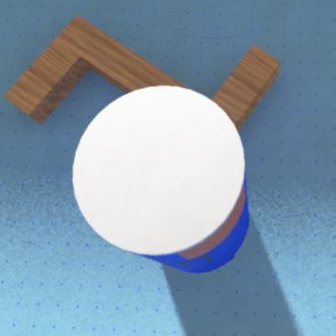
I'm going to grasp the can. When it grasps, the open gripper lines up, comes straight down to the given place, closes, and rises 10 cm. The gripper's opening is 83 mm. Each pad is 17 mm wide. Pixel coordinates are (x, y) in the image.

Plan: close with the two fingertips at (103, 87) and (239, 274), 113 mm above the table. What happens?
It's held firmly, and lifts cleanly.
